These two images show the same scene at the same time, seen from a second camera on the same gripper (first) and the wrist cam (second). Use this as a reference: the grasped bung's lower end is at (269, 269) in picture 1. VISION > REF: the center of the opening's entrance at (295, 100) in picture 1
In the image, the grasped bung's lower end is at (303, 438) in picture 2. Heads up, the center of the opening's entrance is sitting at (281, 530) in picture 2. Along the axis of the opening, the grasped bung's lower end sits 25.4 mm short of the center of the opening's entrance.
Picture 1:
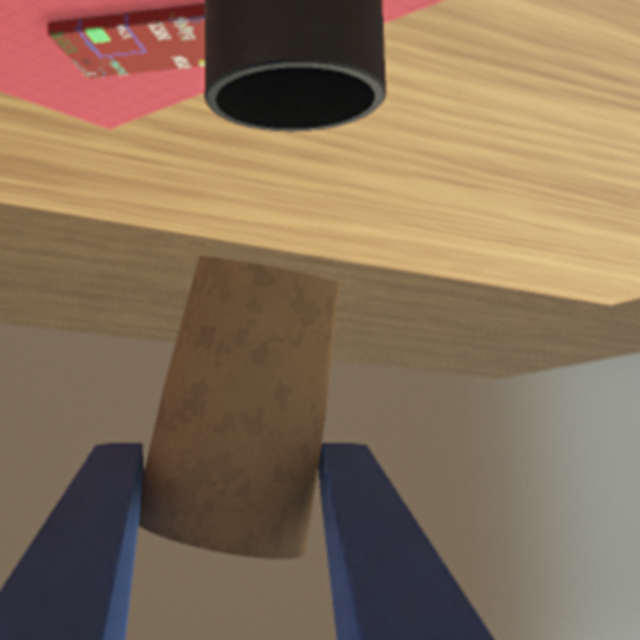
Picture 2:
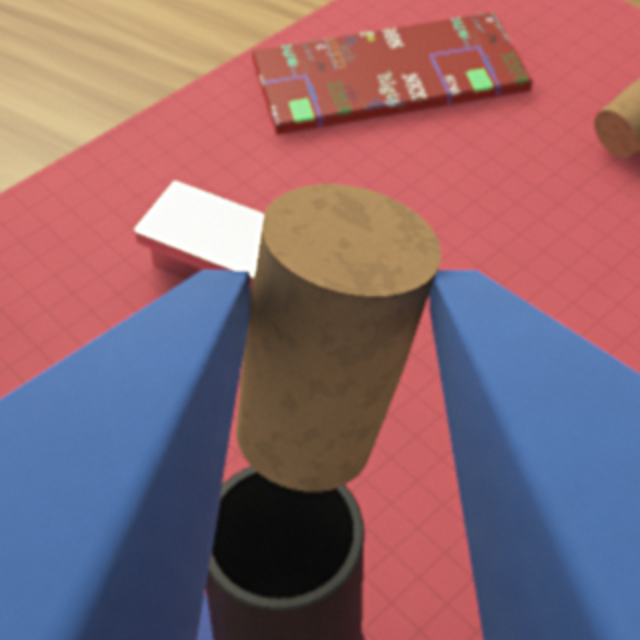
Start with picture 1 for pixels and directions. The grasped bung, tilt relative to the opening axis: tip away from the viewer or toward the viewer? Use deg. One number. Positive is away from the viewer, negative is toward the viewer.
-12
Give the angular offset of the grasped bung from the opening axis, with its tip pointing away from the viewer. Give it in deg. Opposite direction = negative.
-12
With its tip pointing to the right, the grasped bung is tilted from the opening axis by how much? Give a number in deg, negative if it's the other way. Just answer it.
11
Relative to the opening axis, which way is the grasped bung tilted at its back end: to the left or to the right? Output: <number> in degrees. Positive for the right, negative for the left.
-11
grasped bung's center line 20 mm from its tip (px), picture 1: (242, 412)
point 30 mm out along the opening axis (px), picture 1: (298, 301)
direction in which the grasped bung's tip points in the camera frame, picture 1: [0.19, -0.98, 0.07]
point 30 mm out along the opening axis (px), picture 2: (275, 421)
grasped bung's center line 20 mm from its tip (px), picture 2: (328, 334)
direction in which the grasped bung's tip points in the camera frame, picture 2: [-0.19, 0.84, 0.50]
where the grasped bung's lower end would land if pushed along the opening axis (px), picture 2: (306, 528)
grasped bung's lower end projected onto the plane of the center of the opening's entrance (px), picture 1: (267, 100)
